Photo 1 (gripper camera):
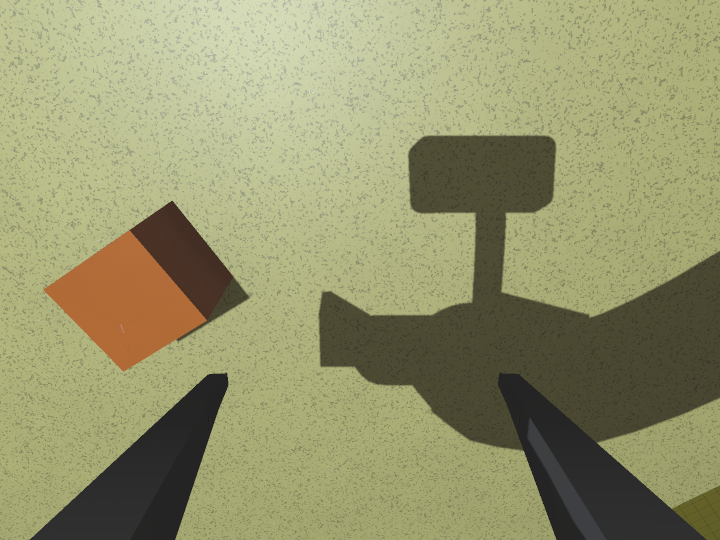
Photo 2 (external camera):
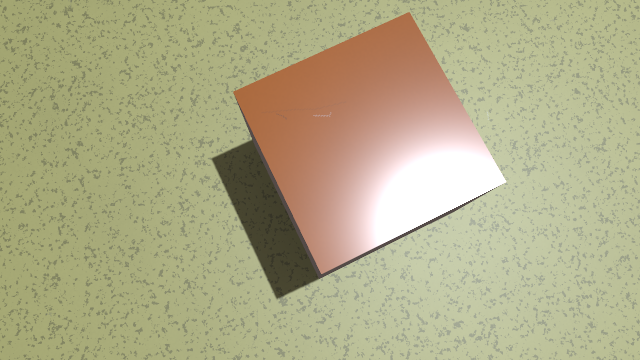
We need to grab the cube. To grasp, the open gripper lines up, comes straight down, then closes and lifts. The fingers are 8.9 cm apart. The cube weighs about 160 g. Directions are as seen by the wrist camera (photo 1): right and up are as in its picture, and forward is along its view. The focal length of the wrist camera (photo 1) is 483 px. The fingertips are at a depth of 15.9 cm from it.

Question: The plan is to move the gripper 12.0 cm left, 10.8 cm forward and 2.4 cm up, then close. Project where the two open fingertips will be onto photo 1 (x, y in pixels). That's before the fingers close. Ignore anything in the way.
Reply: [63, 291] and [225, 291]

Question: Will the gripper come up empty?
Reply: No

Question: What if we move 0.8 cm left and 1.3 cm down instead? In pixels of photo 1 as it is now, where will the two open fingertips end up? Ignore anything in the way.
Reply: [204, 419] and [474, 418]

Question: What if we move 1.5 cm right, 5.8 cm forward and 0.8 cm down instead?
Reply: [296, 366] and [494, 366]

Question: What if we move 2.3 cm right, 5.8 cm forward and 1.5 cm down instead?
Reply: [313, 382] and [511, 382]

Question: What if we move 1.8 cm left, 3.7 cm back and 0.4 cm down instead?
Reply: [115, 426] and [467, 425]
